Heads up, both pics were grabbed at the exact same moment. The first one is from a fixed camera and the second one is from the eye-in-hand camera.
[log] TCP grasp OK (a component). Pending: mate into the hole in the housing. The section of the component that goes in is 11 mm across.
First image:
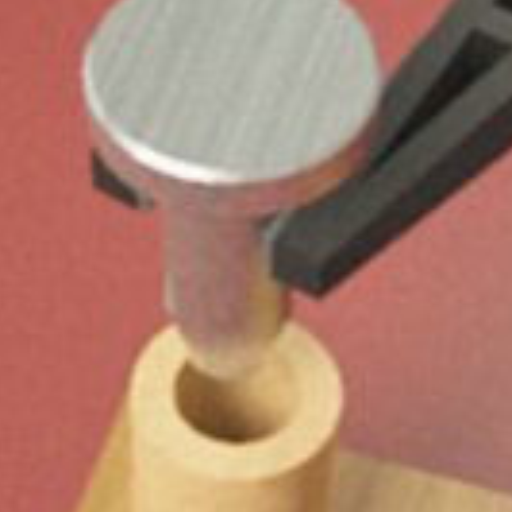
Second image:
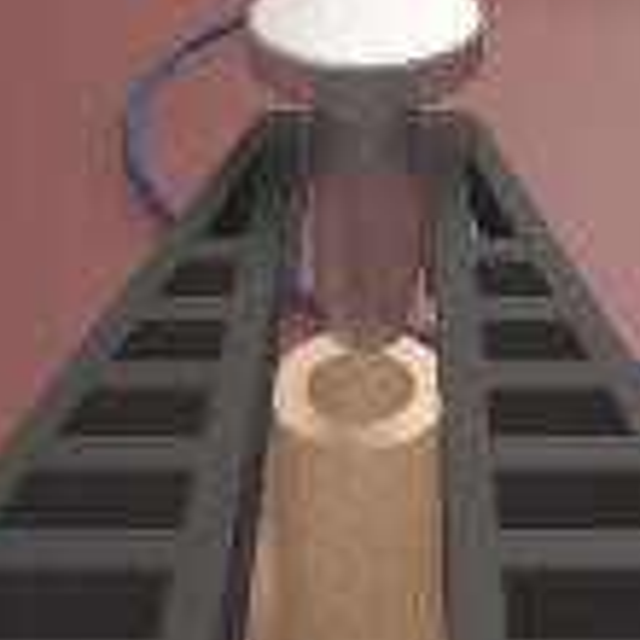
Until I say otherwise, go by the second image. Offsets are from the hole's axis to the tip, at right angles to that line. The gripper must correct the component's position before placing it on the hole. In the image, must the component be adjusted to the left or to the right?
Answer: To the left
